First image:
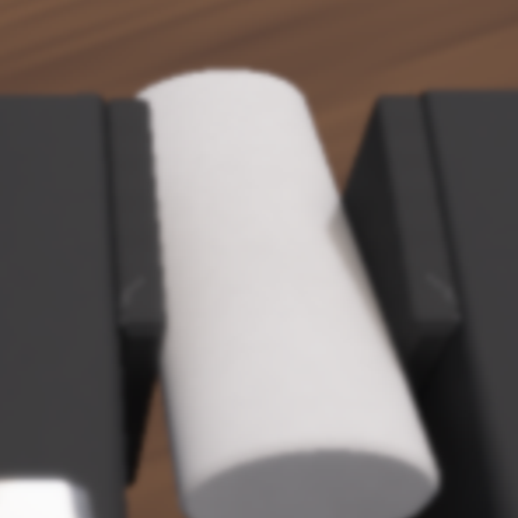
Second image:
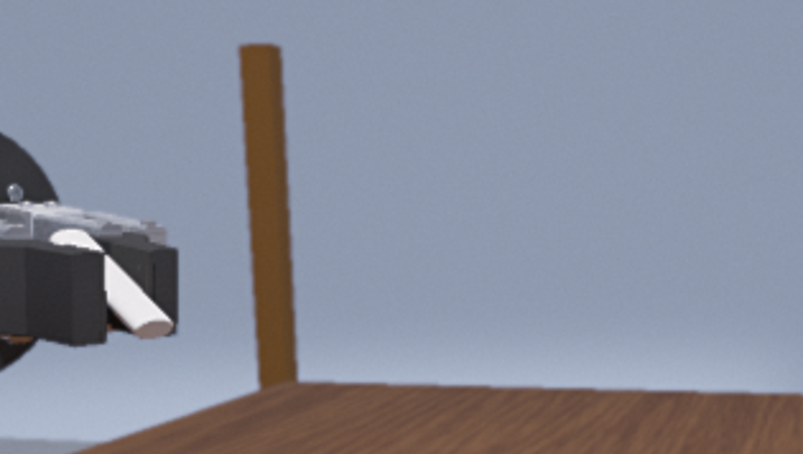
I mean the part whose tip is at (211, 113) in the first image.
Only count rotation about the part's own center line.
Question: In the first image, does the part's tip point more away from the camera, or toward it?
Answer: Away

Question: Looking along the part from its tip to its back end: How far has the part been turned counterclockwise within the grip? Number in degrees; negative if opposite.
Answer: -5.2

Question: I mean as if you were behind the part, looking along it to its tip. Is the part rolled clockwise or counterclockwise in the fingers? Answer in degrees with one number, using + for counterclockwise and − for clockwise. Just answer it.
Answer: +5.2
